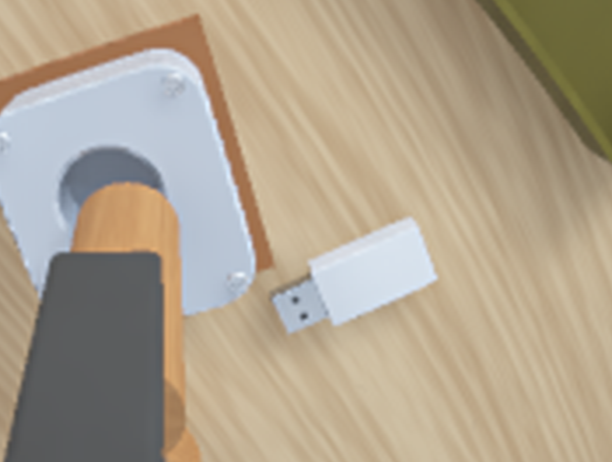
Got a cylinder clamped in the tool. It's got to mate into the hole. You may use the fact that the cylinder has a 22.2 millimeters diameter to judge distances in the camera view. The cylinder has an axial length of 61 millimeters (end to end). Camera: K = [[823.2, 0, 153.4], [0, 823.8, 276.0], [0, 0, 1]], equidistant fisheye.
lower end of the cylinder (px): [127, 230]
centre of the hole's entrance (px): [109, 200]
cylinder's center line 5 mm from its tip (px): [126, 241]
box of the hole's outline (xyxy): [57, 150, 161, 248]
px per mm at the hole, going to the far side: 4.4
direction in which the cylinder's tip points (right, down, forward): [0.01, -0.51, 0.86]
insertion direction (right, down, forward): [0.01, -0.42, 0.91]
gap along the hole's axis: 5.1 mm
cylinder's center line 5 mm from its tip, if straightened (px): [126, 239]
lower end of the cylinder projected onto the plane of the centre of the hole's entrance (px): [128, 221]
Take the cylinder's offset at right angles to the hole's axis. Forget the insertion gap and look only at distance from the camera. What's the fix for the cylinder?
Move it toward the camera.
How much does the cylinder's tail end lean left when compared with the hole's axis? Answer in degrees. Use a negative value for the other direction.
-1
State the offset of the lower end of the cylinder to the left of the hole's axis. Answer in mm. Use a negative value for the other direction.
-4.9
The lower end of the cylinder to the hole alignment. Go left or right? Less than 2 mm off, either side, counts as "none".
left
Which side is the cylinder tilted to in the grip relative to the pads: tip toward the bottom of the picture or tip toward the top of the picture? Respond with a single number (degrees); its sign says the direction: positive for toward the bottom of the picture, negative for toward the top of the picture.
0
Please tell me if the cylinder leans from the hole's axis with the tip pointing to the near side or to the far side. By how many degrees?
6° to the near side
